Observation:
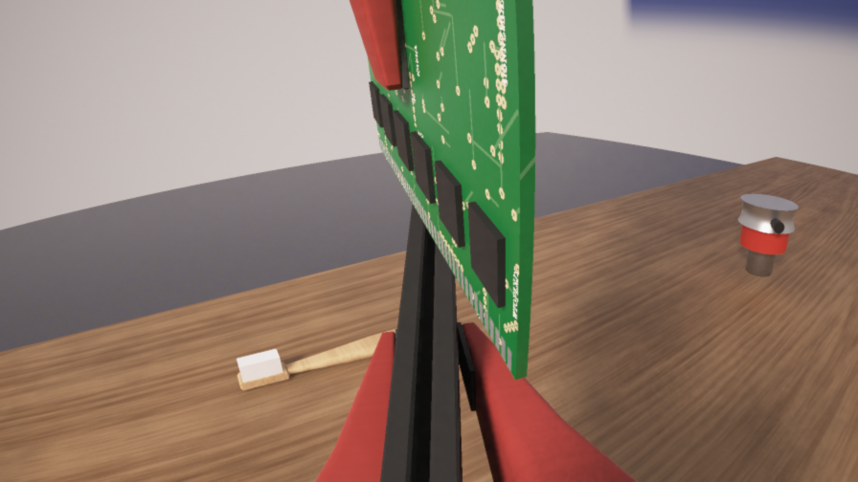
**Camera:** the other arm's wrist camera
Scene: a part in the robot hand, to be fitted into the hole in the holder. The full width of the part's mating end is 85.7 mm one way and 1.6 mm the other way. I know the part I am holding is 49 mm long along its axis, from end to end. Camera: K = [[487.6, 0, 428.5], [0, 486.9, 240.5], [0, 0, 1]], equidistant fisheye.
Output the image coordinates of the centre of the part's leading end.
(427, 221)
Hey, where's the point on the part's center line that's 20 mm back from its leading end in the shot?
(416, 124)
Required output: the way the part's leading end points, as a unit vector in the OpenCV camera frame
[0.09, 0.84, 0.54]
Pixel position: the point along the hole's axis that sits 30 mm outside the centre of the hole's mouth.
(412, 126)
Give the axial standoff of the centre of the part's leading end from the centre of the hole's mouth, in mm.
7.6
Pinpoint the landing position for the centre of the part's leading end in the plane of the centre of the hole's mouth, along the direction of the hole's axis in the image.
(430, 254)
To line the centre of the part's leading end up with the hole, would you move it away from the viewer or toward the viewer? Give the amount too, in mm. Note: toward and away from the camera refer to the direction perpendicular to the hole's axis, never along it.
11.2 mm toward
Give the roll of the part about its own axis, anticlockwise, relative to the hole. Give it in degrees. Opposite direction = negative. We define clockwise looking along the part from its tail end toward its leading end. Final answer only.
17.3
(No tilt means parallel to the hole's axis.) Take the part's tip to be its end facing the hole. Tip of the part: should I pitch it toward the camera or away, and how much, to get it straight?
Toward, 3.5°
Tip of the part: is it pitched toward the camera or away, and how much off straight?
Away, 3.5°
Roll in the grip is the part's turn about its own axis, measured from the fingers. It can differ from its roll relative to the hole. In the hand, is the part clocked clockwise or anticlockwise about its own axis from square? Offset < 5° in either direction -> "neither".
neither
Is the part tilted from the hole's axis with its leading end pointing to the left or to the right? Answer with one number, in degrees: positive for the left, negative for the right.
-0.9
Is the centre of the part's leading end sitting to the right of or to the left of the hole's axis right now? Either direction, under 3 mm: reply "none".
none
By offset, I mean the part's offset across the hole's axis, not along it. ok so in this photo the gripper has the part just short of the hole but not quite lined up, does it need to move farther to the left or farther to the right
farther to the left
